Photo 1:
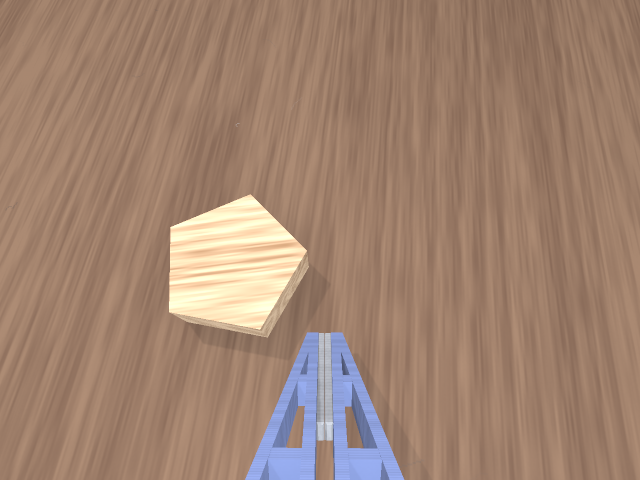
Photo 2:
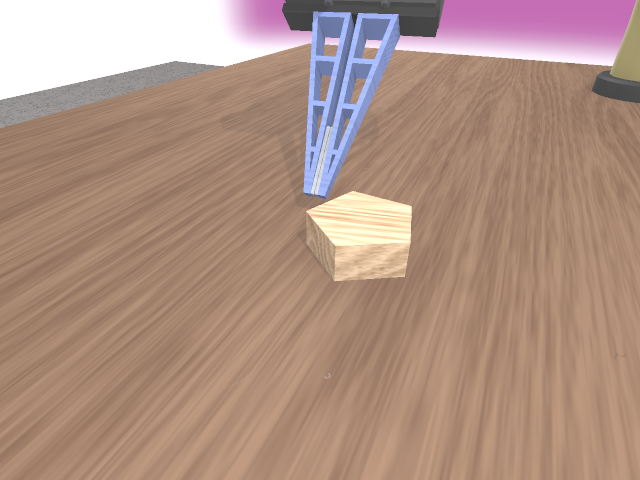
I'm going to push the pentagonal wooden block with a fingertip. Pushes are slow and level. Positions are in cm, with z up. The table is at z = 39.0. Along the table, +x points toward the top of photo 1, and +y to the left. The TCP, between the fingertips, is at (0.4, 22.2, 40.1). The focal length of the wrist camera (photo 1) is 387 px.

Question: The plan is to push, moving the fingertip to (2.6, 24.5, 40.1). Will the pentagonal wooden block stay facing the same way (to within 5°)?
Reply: Yes.
